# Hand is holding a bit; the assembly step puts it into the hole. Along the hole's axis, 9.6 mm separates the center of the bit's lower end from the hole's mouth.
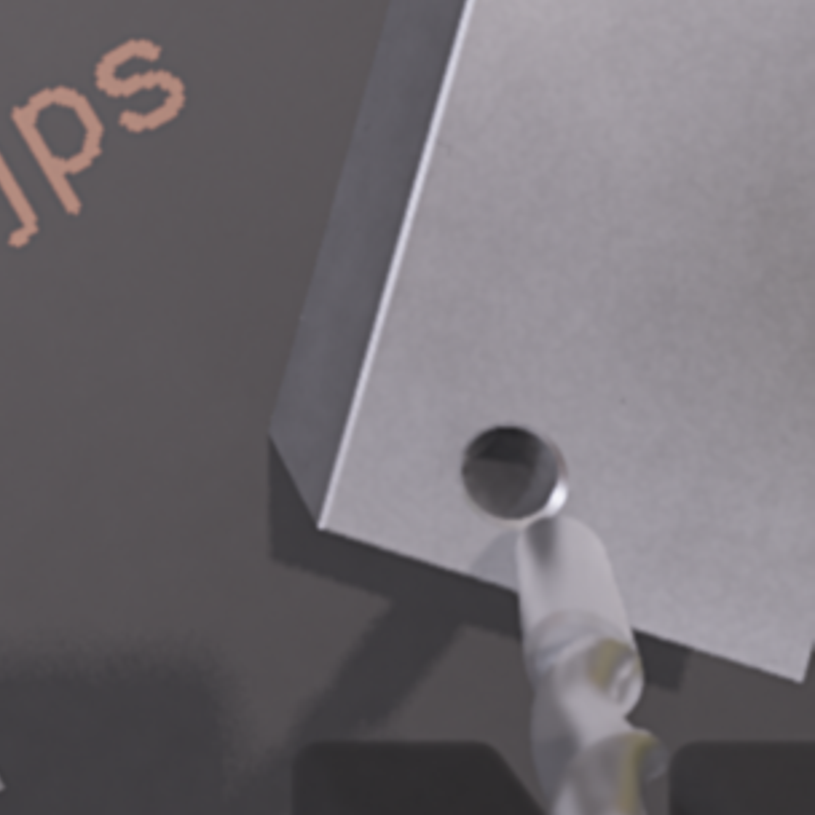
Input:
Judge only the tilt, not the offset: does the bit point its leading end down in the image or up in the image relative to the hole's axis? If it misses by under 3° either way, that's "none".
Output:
down
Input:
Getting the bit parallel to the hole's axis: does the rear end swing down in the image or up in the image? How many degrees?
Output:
down, 8°
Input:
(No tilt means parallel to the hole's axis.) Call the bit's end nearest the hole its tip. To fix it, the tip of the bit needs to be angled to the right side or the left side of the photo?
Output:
It needs to be angled to the left side.
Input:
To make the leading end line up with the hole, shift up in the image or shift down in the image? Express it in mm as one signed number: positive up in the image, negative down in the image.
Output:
3
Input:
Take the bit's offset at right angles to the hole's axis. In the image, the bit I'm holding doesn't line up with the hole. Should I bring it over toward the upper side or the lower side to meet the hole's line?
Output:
upper
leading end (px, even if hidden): [561, 557]
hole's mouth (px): [512, 475]
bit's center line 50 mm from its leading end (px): [607, 792]
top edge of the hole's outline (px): [511, 427]
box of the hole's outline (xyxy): [463, 428, 560, 522]
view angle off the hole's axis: 25°
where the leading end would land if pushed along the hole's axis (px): [521, 512]
